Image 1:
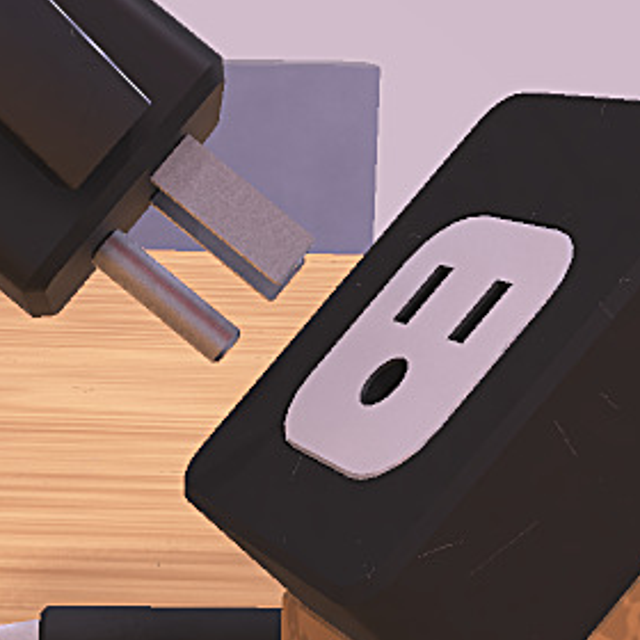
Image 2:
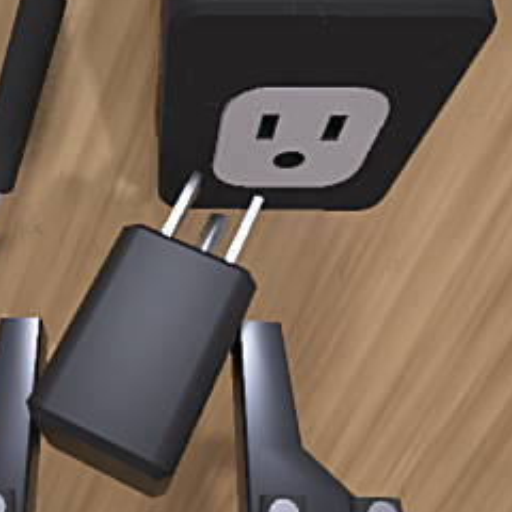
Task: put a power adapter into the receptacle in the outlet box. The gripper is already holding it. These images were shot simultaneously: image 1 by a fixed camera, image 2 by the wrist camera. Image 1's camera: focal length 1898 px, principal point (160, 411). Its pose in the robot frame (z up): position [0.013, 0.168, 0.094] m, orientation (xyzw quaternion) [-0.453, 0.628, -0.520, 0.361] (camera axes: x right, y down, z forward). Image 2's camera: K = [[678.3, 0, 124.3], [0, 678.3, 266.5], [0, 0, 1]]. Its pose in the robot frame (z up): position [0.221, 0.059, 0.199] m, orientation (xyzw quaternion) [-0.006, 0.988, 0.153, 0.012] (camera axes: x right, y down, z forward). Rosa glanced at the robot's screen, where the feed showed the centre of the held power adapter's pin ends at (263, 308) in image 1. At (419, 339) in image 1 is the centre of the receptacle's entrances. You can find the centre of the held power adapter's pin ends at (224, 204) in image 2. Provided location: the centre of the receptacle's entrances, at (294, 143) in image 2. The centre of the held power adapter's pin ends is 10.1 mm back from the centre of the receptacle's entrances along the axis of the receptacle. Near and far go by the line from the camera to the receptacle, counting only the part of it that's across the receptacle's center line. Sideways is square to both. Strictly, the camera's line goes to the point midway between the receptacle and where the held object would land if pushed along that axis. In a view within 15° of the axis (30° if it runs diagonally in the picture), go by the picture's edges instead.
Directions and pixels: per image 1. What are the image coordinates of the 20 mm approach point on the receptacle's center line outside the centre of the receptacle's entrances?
(294, 213)
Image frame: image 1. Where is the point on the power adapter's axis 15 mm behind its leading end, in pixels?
(159, 221)
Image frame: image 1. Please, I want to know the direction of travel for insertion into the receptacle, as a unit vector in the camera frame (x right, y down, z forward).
[0.69, 0.62, 0.38]
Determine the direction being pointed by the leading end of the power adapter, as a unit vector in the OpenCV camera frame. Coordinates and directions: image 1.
[0.77, 0.64, -0.05]
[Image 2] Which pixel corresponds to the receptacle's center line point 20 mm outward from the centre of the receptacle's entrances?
(303, 232)
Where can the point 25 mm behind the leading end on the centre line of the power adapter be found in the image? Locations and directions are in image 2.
(172, 308)
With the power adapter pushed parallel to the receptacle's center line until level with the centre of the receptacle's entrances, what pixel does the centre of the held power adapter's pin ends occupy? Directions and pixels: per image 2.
(222, 162)
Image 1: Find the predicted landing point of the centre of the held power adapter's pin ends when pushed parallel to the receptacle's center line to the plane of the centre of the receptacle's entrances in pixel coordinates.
(324, 366)
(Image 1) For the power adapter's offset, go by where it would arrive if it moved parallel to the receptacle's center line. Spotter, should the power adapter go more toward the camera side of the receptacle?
Yes
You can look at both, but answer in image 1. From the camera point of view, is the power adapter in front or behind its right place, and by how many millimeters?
Behind, 12.1 mm
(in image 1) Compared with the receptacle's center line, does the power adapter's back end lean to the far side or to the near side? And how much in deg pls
25 deg to the far side
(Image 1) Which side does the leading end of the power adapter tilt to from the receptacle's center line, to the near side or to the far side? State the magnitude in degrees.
25 deg to the near side
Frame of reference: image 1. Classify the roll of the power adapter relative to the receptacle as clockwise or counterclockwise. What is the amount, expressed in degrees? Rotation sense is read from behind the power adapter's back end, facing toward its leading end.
0 deg
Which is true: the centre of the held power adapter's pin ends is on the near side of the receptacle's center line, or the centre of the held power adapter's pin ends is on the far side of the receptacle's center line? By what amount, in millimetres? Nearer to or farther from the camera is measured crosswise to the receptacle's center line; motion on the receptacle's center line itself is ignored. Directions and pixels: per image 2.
4.1 mm to the far side
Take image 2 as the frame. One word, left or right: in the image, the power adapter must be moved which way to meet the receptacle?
right
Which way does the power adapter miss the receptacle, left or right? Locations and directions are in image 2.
left
